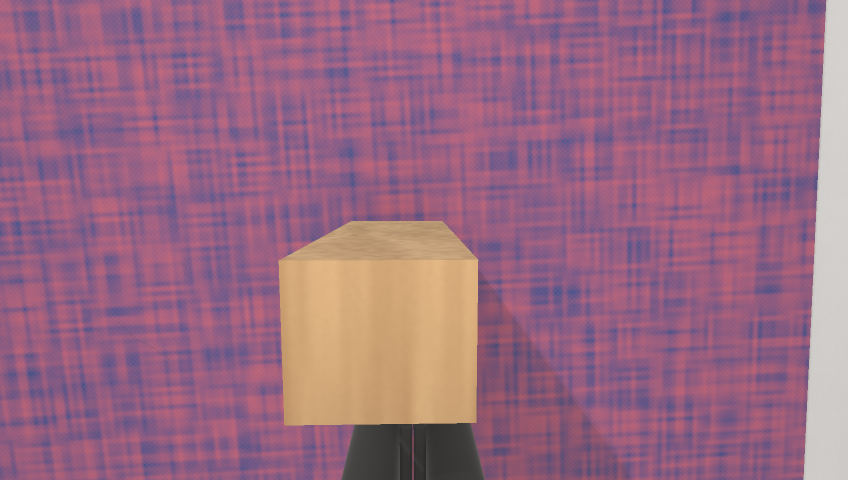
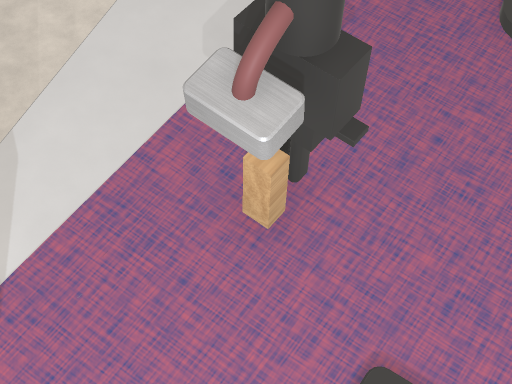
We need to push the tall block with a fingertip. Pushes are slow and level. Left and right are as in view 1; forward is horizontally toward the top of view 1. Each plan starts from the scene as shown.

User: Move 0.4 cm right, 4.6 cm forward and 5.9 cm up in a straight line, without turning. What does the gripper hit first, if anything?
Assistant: The tall block

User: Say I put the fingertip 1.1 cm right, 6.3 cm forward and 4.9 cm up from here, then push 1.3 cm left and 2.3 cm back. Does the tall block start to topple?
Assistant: Yes

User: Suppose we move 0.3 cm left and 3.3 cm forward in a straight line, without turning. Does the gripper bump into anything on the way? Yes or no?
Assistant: Yes
